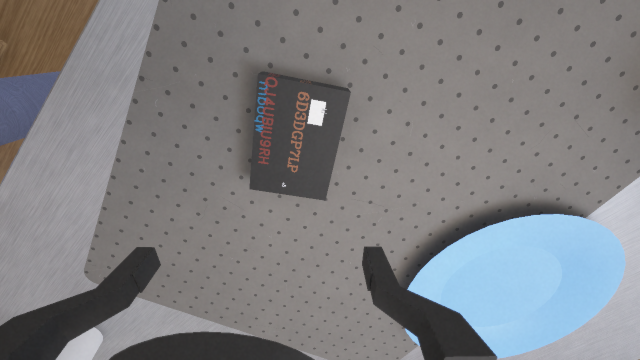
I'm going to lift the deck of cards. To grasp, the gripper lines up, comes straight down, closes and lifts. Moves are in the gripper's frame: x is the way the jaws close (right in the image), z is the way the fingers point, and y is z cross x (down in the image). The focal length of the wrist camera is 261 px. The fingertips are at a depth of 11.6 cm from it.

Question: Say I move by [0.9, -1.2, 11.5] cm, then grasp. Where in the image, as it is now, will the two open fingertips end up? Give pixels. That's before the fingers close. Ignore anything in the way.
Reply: [240, 141] and [351, 142]

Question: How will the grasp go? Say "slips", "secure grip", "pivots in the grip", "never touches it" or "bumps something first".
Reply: secure grip
